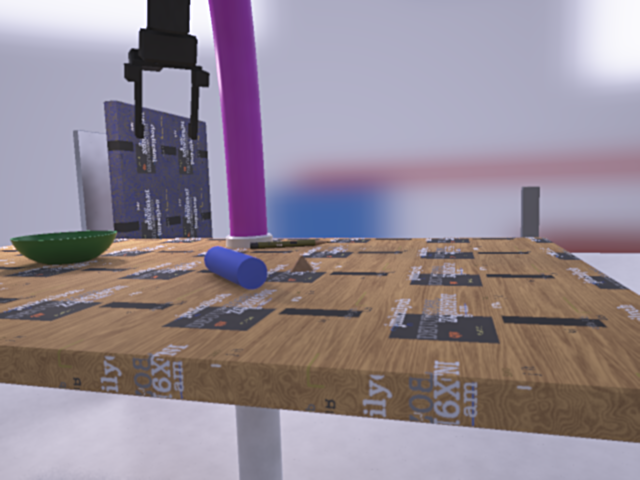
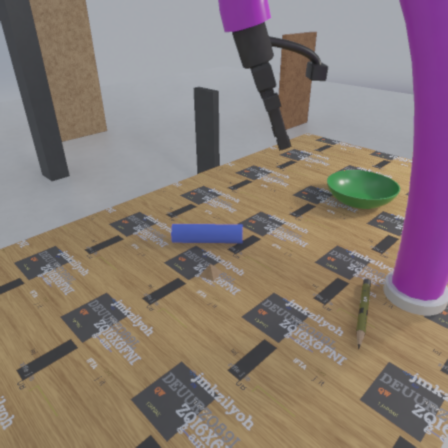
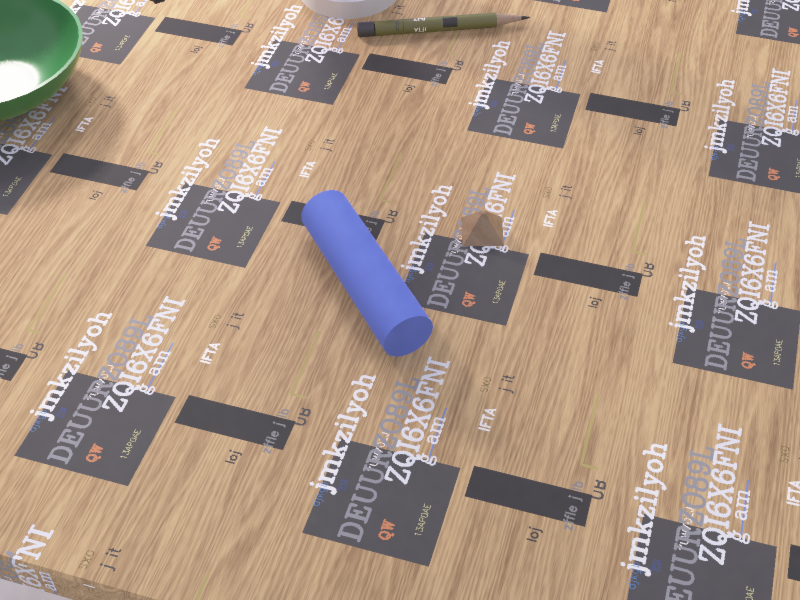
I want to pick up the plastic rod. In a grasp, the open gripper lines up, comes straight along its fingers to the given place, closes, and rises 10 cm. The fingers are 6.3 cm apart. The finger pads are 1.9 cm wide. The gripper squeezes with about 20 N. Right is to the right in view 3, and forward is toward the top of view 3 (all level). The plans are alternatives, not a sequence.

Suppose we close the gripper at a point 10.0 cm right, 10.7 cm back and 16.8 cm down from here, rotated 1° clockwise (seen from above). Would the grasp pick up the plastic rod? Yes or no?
Yes

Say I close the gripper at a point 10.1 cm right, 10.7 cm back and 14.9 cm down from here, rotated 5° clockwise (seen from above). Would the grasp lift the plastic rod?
No.

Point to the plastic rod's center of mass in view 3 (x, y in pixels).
(364, 270)

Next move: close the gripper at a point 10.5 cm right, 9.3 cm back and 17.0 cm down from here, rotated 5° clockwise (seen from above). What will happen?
It's held firmly, and lifts cleanly.

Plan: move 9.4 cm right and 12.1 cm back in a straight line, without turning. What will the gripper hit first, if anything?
Nothing

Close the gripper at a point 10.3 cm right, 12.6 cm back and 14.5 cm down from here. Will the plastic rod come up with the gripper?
No

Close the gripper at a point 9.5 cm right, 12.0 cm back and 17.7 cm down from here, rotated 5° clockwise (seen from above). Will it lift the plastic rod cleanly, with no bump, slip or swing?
Yes.

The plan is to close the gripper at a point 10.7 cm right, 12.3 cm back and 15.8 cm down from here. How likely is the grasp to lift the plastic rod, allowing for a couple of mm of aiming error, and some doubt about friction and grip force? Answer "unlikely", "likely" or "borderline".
borderline

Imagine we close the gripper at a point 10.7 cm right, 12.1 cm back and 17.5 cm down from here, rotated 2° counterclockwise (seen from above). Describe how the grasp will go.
It's held firmly, and lifts cleanly.

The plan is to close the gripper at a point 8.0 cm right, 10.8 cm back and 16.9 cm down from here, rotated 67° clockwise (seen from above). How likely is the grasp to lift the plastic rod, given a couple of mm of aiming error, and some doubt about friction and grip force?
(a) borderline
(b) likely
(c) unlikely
c
